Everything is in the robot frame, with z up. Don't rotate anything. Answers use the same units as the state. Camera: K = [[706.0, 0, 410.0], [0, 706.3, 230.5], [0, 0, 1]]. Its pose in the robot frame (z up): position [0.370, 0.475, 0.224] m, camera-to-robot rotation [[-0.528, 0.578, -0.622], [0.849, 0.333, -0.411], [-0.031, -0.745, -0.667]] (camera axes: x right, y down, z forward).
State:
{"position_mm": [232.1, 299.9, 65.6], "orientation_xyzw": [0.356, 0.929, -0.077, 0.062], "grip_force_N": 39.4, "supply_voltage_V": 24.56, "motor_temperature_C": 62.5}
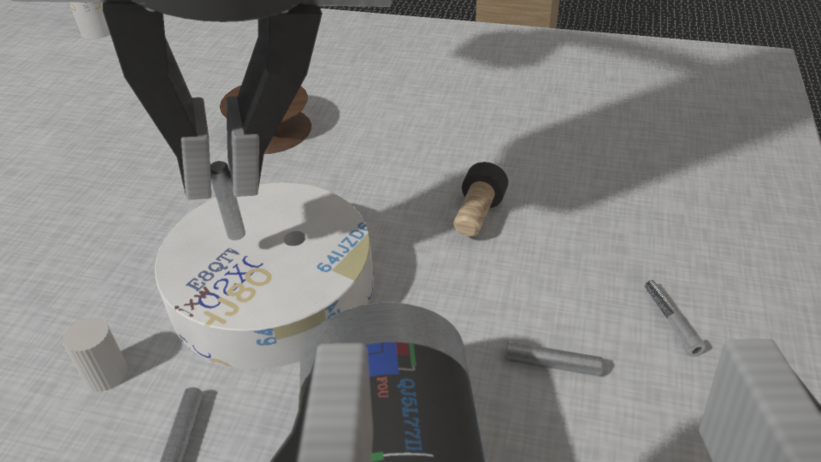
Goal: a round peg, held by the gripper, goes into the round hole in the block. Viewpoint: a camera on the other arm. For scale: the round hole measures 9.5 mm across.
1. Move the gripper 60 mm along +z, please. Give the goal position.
[232.1, 299.9, 125.6]
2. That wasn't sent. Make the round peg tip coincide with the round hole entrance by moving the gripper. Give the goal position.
[213.2, 312.6, 54.6]
